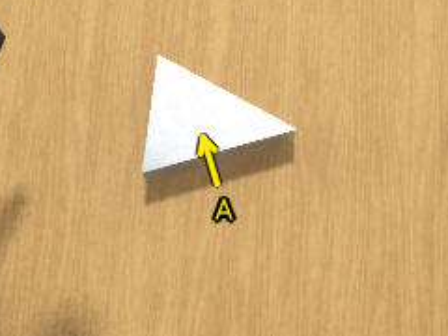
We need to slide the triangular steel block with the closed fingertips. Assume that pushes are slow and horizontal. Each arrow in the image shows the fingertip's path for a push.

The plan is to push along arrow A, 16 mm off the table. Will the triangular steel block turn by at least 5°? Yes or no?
No
